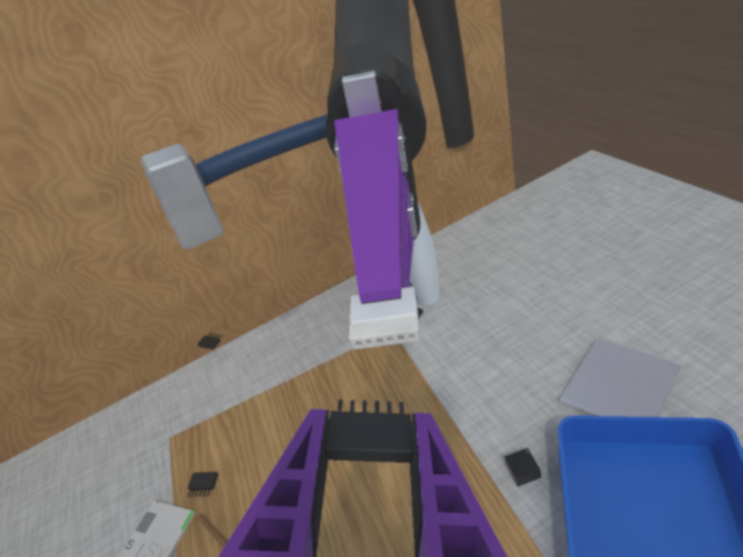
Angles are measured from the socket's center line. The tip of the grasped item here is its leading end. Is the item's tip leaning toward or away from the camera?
It's leaning away from the camera.

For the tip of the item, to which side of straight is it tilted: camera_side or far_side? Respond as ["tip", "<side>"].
["tip", "far_side"]

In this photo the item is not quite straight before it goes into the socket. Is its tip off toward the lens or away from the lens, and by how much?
Away from the lens, 8°

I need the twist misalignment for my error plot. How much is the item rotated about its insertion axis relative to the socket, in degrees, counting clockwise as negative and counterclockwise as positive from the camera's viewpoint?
-12°

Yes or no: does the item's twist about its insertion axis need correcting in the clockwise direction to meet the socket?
No

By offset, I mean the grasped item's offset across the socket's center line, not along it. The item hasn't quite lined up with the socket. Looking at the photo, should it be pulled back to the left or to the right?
It should be pulled back to the right.

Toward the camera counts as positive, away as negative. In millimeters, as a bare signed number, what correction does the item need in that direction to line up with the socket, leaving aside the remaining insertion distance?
1

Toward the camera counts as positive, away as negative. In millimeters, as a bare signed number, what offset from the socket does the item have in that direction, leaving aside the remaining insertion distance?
-1
